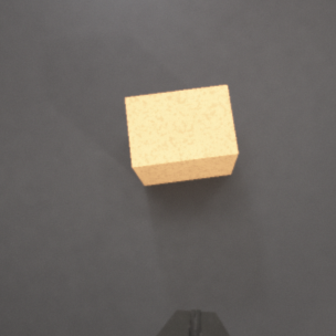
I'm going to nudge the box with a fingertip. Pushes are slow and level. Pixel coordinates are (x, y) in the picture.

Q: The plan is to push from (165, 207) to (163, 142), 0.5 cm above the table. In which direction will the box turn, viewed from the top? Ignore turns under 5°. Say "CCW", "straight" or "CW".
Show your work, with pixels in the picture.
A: In the picture, it goes mostly up.
The center of mass is at (182, 139). Projected to the push's height, it's at (183, 149).
The push's line passes left of the center of mass.
Pushing up, left of the center of mass, turns it clockwise.
Answer: CW
